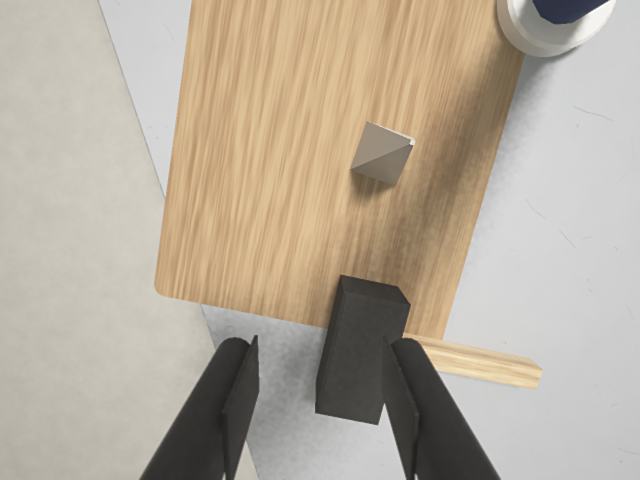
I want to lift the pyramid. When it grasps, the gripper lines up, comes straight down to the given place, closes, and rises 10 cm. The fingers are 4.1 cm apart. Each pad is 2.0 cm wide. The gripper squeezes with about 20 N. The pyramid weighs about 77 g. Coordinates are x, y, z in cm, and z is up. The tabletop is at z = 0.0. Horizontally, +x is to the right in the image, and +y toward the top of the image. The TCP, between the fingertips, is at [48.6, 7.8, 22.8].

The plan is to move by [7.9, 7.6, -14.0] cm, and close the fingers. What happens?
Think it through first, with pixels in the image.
Open fingertips: [406, 154] and [466, 154]
Their height above the table: 8.8 cm
Way in: a finger hits the pyramid at [414, 141].
Answer: A finger hits the pyramid on the way in.

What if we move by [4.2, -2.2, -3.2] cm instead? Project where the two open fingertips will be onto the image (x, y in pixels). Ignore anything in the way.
[371, 371] and [465, 371]

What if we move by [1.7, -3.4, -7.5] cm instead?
[313, 349] and [386, 350]

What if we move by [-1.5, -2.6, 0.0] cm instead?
[218, 431] and [336, 431]

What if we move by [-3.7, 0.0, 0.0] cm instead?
[148, 362] and [271, 363]

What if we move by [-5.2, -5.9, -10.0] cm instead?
[206, 366] and [270, 366]

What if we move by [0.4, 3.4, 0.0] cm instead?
[269, 264] and [399, 264]

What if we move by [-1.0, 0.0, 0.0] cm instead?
[228, 363] and [351, 363]
